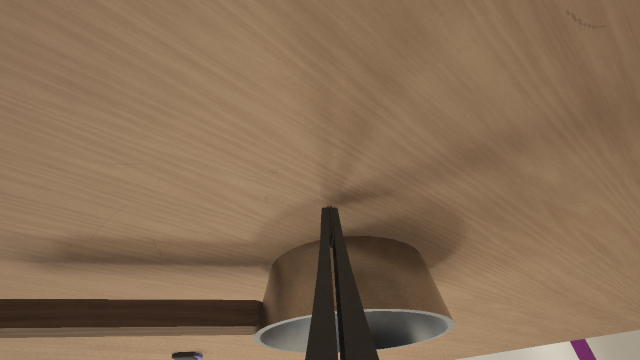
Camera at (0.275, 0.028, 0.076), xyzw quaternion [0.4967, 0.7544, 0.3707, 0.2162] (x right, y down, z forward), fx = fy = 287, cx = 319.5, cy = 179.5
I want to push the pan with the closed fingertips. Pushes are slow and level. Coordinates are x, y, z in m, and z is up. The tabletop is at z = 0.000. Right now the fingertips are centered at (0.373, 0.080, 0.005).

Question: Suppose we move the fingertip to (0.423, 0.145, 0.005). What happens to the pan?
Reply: It slides, and turns clockwise by about 40° (seen from above).

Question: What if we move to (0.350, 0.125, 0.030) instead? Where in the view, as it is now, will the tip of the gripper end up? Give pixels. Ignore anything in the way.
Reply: (458, 256)

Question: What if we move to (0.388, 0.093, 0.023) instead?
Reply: (342, 266)
